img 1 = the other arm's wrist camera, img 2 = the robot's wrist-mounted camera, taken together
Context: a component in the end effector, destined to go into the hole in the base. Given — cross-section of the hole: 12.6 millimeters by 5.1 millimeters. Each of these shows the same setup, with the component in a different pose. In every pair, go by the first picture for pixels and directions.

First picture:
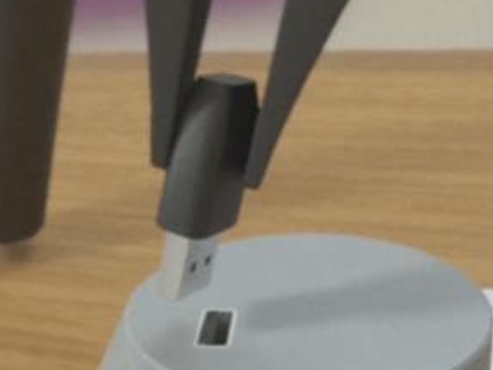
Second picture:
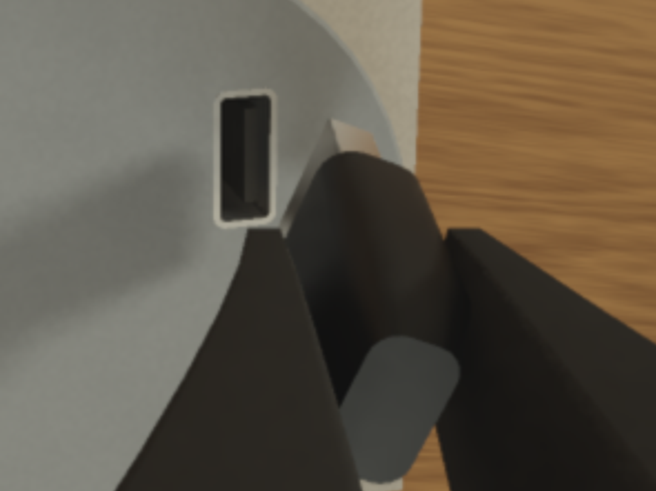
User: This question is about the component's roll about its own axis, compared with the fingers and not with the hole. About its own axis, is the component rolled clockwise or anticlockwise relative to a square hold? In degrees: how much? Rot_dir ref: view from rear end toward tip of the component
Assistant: clockwise, 21°

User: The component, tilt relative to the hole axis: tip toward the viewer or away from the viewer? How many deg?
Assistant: toward, 3°

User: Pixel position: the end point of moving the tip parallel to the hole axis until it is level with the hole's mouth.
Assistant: (185, 326)

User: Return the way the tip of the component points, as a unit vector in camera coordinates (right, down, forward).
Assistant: [-0.17, 0.93, 0.32]

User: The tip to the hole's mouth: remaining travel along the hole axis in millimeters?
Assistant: 7 mm

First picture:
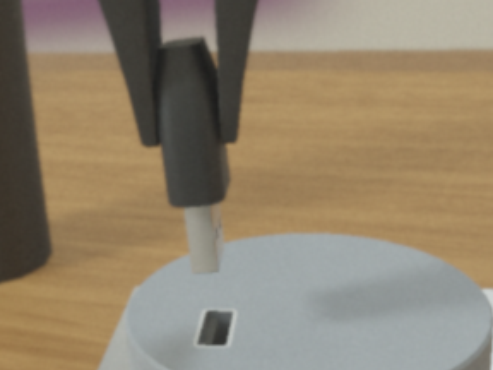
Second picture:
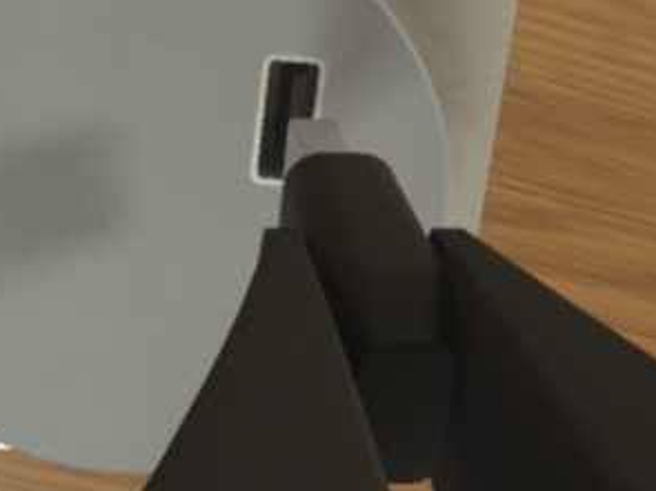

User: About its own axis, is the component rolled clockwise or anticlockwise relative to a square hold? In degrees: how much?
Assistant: clockwise, 3°

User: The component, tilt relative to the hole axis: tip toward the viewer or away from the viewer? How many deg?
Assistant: toward, 5°

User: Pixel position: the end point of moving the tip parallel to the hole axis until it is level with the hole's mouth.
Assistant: (213, 324)

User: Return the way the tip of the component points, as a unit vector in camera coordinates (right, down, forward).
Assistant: [0.14, 0.95, 0.28]

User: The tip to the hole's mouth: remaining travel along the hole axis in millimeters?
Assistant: 12 mm

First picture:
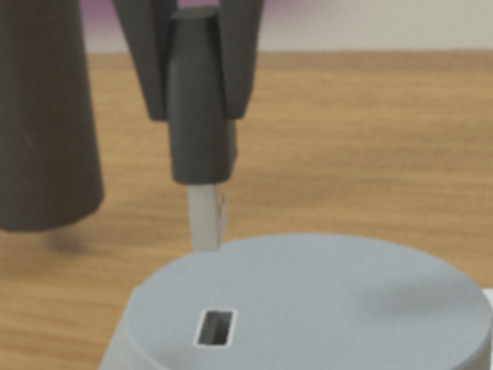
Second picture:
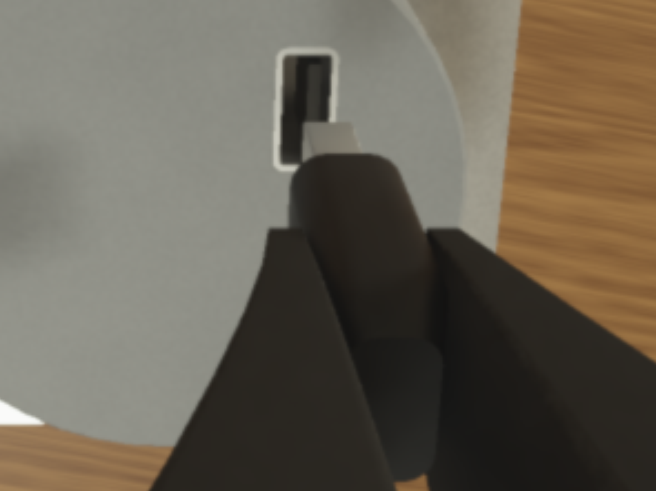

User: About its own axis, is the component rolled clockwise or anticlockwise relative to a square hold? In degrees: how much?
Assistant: 0°

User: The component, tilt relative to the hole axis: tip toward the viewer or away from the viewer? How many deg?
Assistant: 0°

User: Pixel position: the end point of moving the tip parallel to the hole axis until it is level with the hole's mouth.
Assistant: (215, 327)

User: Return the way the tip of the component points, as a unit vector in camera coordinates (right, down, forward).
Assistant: [0.09, 0.92, 0.37]

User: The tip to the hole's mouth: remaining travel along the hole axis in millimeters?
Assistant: 17 mm

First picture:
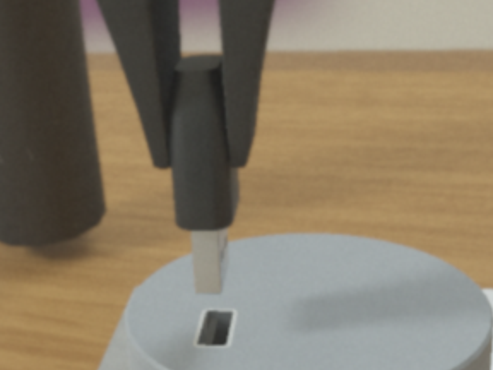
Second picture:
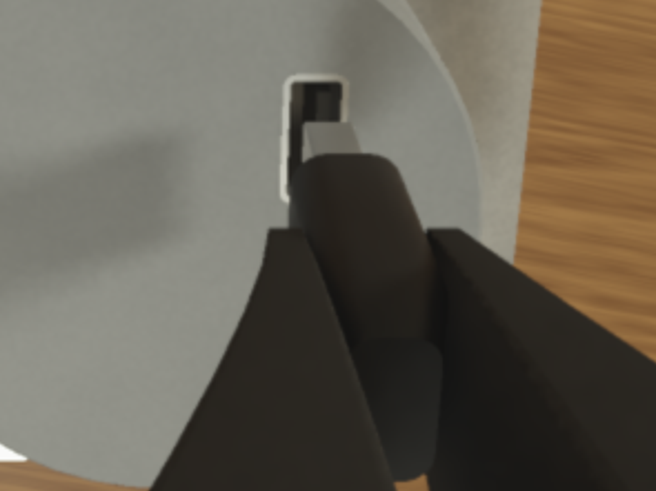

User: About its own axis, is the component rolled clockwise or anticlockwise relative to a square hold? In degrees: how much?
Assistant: 0°

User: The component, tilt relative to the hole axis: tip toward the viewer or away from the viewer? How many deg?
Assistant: 0°

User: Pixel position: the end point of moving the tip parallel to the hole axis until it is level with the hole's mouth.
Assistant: (215, 327)

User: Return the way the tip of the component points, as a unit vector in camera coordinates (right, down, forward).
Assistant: [0.09, 0.92, 0.37]

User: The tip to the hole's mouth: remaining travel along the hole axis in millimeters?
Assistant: 10 mm
